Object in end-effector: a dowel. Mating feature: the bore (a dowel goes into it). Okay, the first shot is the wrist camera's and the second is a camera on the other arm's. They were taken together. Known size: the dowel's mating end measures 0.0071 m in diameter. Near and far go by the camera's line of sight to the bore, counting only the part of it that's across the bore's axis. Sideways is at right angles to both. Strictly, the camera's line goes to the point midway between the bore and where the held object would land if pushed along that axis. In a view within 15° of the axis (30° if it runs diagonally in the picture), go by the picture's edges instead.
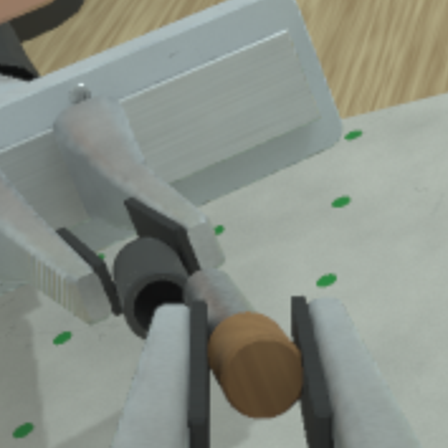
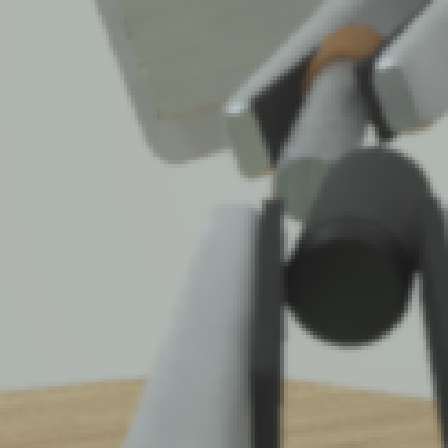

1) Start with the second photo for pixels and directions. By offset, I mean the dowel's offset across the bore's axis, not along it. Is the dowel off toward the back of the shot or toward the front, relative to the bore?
Toward the back
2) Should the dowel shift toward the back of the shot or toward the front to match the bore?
Toward the front
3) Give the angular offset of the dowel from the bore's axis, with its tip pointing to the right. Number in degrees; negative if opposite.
1
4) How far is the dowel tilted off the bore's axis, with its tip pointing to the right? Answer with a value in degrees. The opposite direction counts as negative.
1
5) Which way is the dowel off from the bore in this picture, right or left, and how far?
Left, 6.2 mm
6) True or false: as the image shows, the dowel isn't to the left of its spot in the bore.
False
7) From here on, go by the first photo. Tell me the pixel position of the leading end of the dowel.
[209, 293]
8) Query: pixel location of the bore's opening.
[161, 307]
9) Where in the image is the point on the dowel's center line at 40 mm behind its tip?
[255, 363]
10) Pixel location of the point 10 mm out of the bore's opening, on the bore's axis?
[169, 325]
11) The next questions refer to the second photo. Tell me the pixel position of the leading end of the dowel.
[308, 189]
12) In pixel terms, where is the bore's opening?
[376, 200]
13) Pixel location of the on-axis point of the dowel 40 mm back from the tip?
[350, 77]
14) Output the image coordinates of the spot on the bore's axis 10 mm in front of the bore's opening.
[387, 170]
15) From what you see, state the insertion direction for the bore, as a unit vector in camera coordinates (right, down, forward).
[-0.08, 0.24, -0.97]
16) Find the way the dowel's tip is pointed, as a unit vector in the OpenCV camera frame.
[-0.07, 0.27, -0.96]
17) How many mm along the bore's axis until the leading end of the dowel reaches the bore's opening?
3.0 mm
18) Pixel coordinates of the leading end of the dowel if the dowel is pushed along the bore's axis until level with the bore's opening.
[304, 198]
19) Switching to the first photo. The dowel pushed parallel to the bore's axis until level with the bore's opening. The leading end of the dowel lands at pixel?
[206, 288]
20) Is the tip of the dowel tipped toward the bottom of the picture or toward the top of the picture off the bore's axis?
Down
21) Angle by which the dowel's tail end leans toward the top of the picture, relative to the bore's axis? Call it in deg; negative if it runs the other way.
2
